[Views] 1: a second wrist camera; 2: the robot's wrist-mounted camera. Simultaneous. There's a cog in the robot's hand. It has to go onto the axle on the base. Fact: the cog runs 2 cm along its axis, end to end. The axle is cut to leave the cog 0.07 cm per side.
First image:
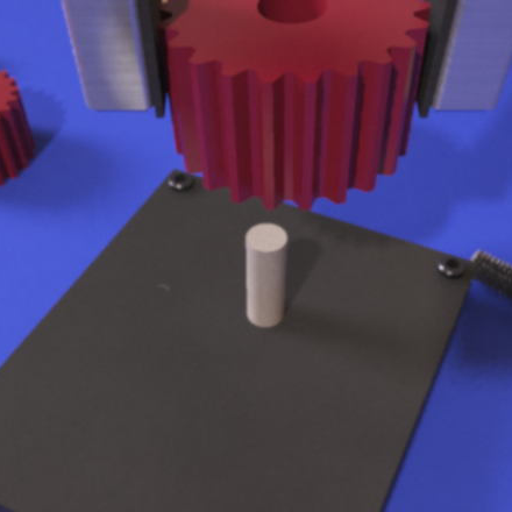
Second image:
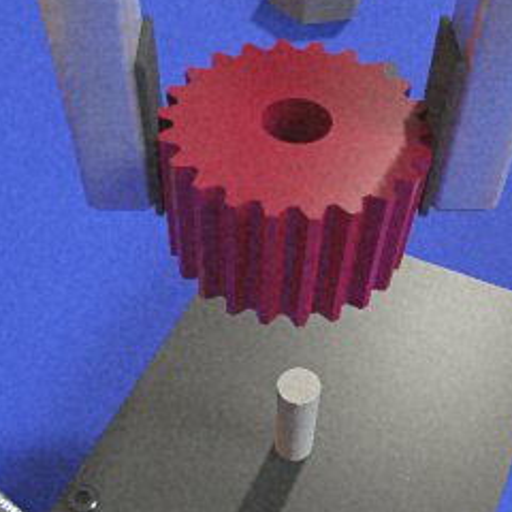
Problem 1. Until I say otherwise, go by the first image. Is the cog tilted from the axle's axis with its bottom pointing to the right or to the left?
Right
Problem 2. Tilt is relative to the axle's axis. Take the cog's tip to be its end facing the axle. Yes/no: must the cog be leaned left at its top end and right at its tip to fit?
no
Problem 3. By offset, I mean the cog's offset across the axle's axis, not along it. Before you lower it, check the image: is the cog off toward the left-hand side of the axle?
No
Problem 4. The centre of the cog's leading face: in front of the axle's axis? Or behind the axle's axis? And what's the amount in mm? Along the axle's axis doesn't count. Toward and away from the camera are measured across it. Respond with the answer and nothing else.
8.3 mm in front
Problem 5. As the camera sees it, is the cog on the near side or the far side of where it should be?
the near side
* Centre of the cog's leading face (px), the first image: (290, 131)
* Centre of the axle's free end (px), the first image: (266, 237)
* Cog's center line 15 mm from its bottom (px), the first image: (291, 43)
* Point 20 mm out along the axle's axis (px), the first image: (267, 155)
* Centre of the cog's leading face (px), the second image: (286, 235)
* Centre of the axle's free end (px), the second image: (299, 385)
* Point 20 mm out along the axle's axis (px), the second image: (305, 319)
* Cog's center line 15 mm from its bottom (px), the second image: (293, 155)
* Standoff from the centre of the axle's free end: 30.7 mm
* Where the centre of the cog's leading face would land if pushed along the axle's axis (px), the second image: (280, 350)
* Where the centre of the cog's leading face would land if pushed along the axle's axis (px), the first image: (284, 267)
